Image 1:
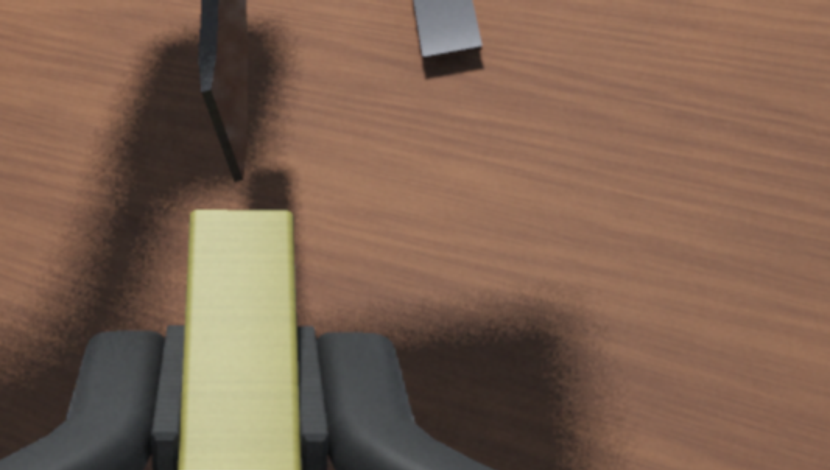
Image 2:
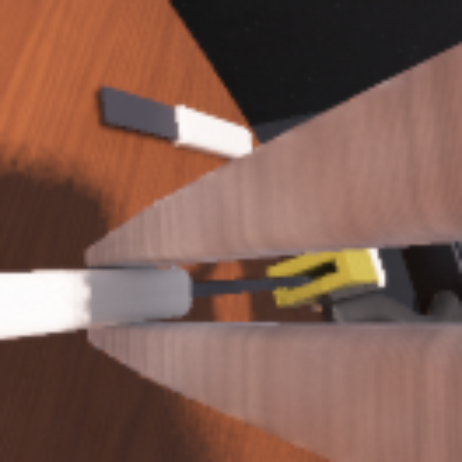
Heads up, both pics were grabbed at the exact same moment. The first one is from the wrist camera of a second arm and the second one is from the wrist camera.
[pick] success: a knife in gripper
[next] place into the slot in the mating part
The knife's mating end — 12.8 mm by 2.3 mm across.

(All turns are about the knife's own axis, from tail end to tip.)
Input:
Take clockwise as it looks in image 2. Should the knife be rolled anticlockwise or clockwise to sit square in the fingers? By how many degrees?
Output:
0 degrees
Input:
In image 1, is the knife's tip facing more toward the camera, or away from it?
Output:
toward
